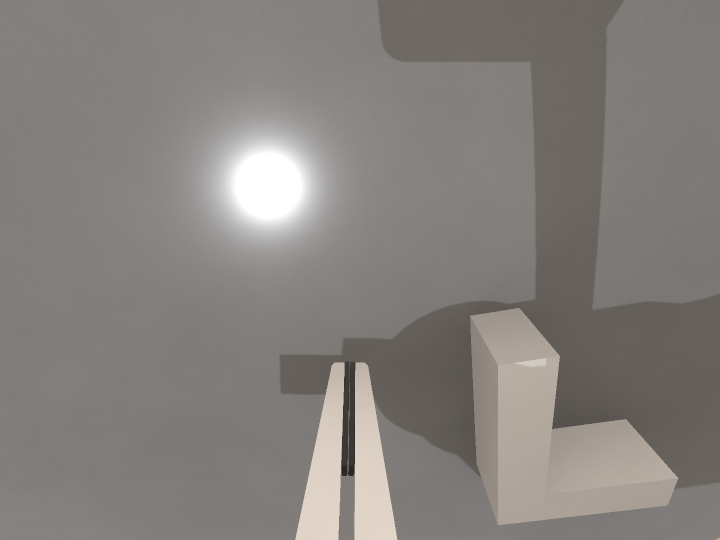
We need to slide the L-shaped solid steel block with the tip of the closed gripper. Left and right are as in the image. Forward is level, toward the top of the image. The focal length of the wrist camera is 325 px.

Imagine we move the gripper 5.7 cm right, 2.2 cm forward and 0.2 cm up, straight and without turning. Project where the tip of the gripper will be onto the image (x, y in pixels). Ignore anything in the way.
(541, 314)

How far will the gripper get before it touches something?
About 3.7 cm

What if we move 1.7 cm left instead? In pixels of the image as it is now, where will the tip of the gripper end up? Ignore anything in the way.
(298, 368)

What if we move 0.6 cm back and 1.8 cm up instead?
(349, 426)

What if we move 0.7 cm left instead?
(329, 367)
